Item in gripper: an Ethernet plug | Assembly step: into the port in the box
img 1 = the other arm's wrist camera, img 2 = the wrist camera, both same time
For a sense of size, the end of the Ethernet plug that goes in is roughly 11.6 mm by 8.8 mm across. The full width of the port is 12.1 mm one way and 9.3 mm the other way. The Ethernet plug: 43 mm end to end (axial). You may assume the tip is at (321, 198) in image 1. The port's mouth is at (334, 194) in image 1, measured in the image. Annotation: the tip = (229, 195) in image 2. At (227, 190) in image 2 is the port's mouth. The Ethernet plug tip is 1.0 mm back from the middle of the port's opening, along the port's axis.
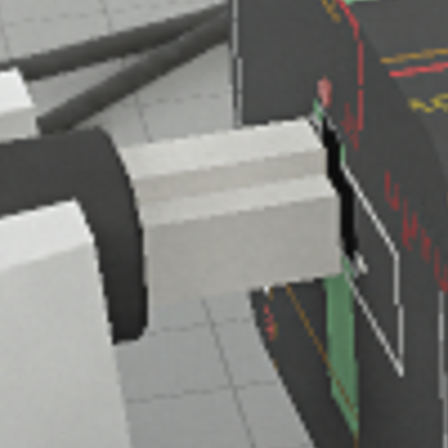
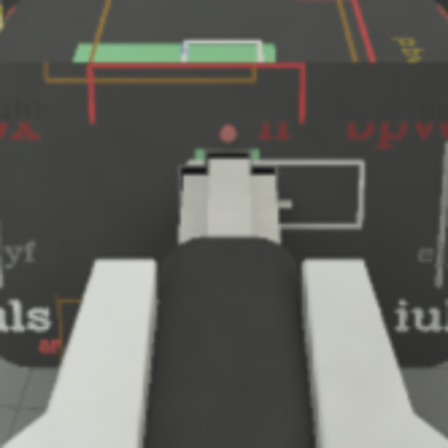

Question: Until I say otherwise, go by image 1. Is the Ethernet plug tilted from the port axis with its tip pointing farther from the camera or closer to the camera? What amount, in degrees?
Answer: 0 degrees

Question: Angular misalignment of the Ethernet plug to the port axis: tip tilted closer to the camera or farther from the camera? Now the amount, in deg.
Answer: 0 degrees

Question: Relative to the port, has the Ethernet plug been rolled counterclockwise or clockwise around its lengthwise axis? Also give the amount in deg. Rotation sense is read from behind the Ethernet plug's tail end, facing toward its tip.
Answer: 0 degrees

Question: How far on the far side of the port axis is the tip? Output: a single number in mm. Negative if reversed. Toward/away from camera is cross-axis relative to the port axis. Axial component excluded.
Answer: 0

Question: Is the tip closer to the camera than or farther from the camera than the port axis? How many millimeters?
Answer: 0 mm

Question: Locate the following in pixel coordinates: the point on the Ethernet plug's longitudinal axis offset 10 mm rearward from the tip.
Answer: (190, 220)

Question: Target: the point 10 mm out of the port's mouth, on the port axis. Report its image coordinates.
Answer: (203, 216)

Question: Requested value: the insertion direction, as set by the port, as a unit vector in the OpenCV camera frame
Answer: [0.97, -0.15, 0.21]

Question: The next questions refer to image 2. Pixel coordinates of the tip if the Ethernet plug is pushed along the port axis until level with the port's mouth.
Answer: (229, 190)

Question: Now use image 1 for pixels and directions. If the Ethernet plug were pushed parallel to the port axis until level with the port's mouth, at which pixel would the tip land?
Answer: (334, 195)

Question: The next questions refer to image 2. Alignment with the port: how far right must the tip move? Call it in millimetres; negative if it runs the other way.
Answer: 0
